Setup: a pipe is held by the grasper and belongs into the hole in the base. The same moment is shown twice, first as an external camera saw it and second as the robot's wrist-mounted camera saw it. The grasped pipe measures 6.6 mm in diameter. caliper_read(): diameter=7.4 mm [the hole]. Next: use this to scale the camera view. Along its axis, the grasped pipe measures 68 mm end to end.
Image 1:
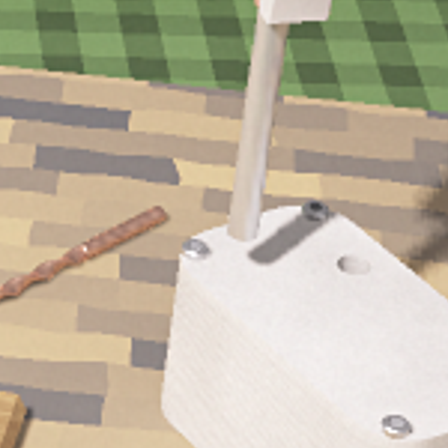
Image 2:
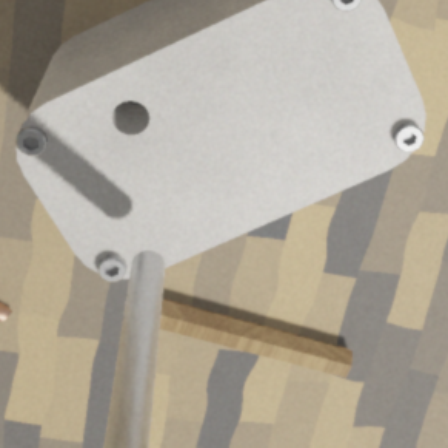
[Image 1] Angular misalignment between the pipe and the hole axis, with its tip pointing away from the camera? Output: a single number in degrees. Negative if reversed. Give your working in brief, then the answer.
Tip at (242, 232)
30 mm back along its center line: (260, 111)
If it were straight, that would be at (260, 112)
The difference has a component of 1.0 px farther from the camera
At about 2.59 px/mm, that's 1.0 / 2.59 = 0.4 mm
Its tail end leans asin(0.4 / 30) = 1° that way, so its tip points closer to the camera
So: -1

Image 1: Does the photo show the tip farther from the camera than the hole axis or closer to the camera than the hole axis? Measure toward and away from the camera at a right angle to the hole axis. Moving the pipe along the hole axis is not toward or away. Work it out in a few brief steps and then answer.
Image 1: tip at (242, 232), hole at (353, 265)
Image 2: tip at (148, 264), hole at (130, 118)
Let g be the gap along the axis, d the offset away from image 1's camera, and s the offset to the right in image 1
s ≈ -24.3 mm
In image 1 it looks 2.6 mm out along the axis: 0.82 g + 0.57 d + 0.01 s = 2.6
In image 2 it looks 8.4 mm across the axis (right is positive): -0.99 d + 0.1 s = 8.4
Solving: g = 11.1 mm, d = -10.9 mm
So: Closer

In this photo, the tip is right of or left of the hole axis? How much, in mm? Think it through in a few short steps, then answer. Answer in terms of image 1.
Tip at (242, 232), hole at (353, 265)
Gap along the axis ≈ 11.1 mm
Pushed straight in, it lands at (236, 275)
Its miss has a component of 114.6 px left
Scale that way ≈ 4.72 px/mm
Offset = 114.6 / 4.72 = 24.3 mm
So: Left, 24.3 mm

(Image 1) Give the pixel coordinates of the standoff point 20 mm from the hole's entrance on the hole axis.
(367, 188)

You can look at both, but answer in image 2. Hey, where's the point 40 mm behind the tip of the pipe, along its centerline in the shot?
(130, 411)

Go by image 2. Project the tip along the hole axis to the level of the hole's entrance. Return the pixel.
(151, 234)

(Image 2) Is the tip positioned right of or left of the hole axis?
Right

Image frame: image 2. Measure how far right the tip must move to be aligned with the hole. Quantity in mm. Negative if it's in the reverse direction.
-7.1
